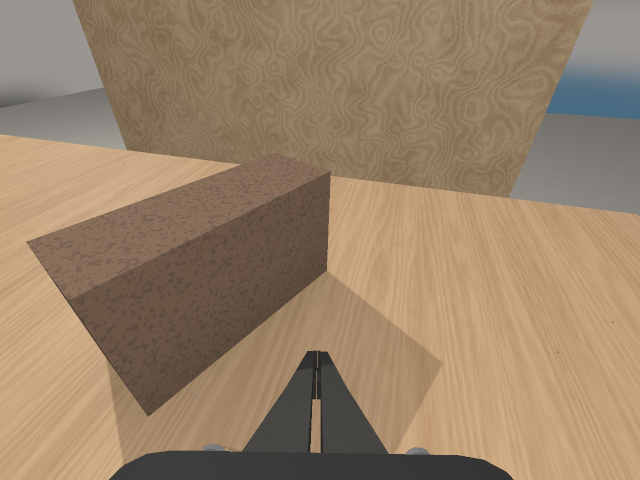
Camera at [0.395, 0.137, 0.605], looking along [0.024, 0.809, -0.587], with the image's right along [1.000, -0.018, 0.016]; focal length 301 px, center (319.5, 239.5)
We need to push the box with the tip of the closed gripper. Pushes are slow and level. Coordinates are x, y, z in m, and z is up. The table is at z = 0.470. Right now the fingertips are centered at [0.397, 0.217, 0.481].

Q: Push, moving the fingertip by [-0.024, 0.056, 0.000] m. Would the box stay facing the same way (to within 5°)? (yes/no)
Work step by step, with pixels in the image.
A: The push goes from [317, 358] to [276, 274].
In the image, it goes mostly up.
The center of mass is at [223, 260]. Projected to the push's height, it's at [230, 294].
The push's line passes right of the center of mass.
Pushing up, right of the center of mass, turns it counterclockwise.
Answer: no

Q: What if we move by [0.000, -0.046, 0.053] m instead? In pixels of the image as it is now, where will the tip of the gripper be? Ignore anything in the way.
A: [321, 407]

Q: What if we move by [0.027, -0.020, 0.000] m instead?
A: [385, 403]
